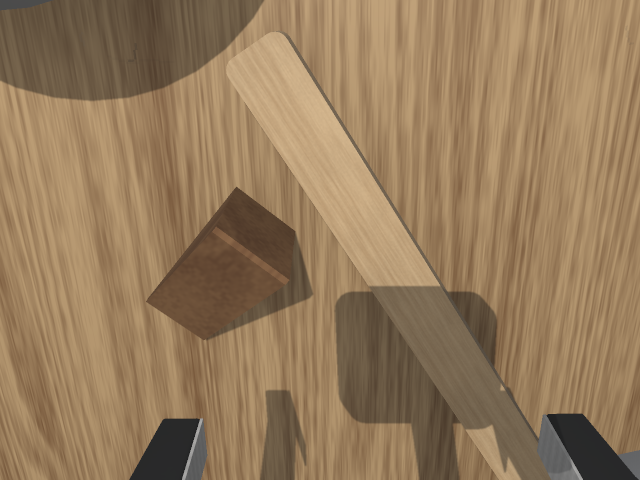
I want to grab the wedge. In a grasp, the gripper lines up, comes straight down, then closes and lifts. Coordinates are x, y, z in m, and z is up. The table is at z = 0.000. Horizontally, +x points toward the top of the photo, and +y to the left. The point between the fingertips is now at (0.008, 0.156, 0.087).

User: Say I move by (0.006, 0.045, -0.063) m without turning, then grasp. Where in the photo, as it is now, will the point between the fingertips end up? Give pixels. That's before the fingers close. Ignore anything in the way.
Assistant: (213, 282)

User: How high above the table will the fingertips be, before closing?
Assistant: 0.024 m

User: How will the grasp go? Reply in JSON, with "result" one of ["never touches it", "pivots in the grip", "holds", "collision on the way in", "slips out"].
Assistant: {"result": "slips out"}

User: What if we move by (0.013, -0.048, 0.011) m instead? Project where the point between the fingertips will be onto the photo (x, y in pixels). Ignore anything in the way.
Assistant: (633, 423)

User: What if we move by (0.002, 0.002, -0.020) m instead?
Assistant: (357, 373)
